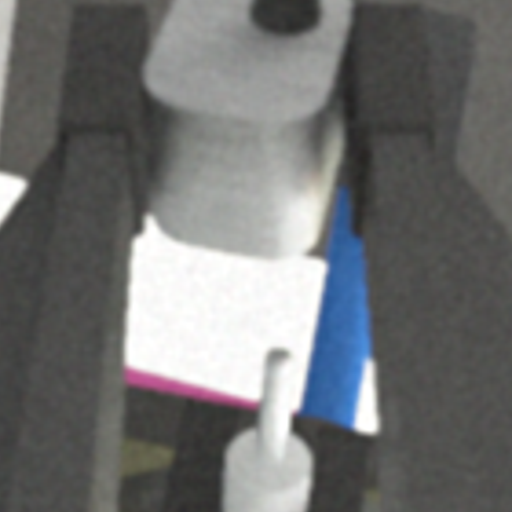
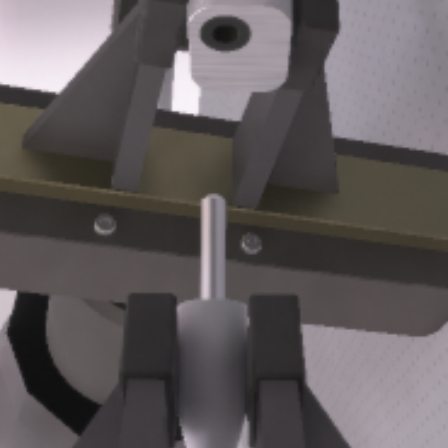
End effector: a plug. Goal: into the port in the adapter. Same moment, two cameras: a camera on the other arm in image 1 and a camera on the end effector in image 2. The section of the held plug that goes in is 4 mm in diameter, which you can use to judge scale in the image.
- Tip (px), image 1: [279, 353]
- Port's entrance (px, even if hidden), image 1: [280, 151]
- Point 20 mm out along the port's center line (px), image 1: [275, 271]
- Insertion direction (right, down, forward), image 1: [0.01, -0.76, -0.65]
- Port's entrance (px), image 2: [225, 33]
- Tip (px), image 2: [213, 197]
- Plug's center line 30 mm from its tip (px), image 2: [212, 382]
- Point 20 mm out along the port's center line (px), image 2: [224, 131]
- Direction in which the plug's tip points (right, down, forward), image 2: [0.00, -0.98, 0.22]
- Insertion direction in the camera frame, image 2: [0.01, -0.92, 0.40]
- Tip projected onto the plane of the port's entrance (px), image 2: [215, 50]
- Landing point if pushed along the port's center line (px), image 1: [287, 181]

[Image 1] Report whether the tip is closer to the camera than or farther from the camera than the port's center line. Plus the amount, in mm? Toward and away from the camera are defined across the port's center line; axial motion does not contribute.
Closer, 4.5 mm

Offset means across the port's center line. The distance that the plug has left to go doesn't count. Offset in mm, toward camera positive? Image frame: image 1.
4.5 mm

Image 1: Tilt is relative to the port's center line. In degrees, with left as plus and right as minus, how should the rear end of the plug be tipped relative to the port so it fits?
-2°

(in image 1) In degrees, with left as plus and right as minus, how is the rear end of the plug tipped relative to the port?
+2°

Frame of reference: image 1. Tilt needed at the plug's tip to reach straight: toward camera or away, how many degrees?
Toward, 11°

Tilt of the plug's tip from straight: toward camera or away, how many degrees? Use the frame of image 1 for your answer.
Away, 11°
